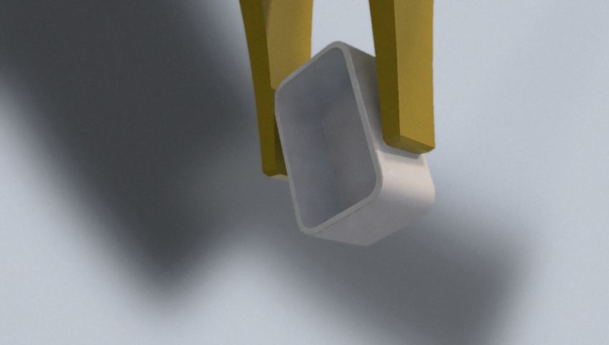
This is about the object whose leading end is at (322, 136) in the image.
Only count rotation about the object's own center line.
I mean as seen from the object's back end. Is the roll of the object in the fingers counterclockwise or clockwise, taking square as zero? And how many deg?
Clockwise, 13.9°
